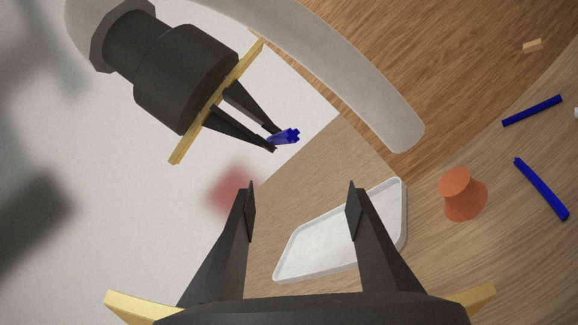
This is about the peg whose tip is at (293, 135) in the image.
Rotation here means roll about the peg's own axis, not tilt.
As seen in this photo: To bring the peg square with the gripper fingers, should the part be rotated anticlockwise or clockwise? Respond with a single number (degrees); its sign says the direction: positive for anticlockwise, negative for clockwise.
13
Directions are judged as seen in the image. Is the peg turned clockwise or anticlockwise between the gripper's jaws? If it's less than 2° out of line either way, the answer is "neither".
clockwise
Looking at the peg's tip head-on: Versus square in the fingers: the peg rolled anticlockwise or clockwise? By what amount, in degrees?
13° clockwise
